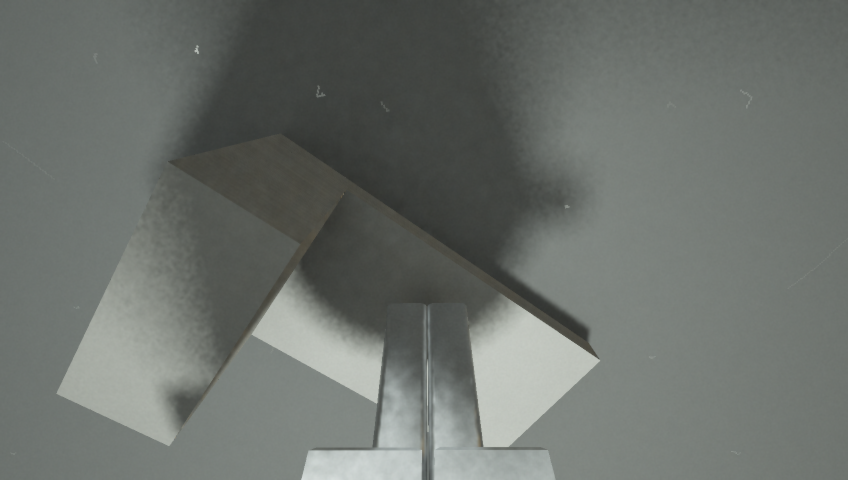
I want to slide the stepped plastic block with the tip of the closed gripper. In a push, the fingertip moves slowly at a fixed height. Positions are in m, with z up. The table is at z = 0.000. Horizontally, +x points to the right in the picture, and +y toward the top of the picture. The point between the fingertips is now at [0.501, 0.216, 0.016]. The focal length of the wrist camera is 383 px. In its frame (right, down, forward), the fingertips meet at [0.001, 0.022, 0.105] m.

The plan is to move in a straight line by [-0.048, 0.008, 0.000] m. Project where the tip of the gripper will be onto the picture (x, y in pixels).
[247, 291]

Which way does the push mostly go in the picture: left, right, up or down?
left

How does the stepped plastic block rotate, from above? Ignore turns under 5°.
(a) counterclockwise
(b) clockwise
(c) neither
c
